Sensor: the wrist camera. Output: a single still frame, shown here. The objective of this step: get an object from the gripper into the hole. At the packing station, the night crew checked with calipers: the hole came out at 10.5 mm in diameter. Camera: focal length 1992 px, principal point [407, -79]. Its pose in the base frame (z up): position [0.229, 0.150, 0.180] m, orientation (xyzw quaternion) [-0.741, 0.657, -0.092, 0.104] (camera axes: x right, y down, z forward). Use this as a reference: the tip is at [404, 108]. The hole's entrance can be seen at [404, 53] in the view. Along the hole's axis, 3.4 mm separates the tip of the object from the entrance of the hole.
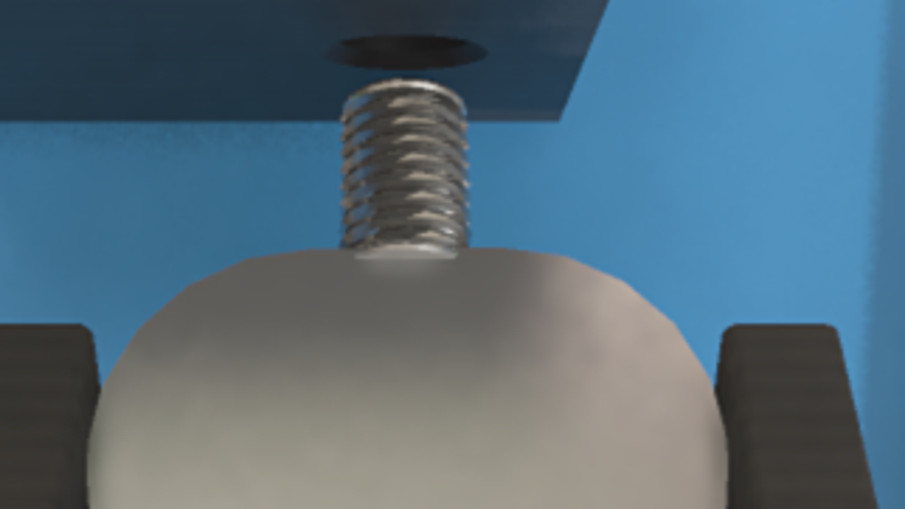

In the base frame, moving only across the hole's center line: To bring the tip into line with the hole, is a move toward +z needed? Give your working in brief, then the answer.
Move to the right ≈ 0.0 mm, along [0.12, -0.99, 0.00]
Move away from the viewer ≈ -4.5 mm, along [0.00, 0.00, -1.00]
z: 0.0 × 0.0 + -4.5 × -1.0 = 4.5 mm
So: Yes
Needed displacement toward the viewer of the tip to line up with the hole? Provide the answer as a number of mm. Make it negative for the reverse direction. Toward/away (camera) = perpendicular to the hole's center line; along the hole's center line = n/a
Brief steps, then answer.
Tip at [404, 108], hole at [404, 53]
Gap along the axis ≈ 3.4 mm
Pushed straight in, it lands at [404, 65]
Its miss has a component of 12.2 px away from the viewer
Scale that way ≈ 2.7 px/mm
Offset = 12.2 / 2.7 = 4.5 mm
So: +4.5
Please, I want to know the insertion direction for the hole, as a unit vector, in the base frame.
[0.99, 0.12, 0.00]
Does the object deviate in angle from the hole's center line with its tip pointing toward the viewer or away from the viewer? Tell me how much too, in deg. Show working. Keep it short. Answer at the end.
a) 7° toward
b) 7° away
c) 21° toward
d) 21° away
If it were straight, the object would be seen about 79° from end-on
It's seen about 58° from end-on
Its back end leans 79 - 58 = 21° toward the viewer, so its tip points away from the viewer
So: d
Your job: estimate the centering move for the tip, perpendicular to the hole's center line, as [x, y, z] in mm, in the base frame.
[0.0, 0.0, 4.5]
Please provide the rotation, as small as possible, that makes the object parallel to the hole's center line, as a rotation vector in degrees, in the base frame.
[3, -21, -1]
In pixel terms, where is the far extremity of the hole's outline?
[404, 67]
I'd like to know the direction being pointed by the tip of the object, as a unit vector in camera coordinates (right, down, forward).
[-0.01, -0.80, 0.60]
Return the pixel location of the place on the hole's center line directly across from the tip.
[404, 97]
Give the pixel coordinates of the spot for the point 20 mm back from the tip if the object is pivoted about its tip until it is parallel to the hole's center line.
[404, 371]
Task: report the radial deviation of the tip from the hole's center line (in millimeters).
4.5 mm
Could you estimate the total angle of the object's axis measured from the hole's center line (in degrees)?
21°
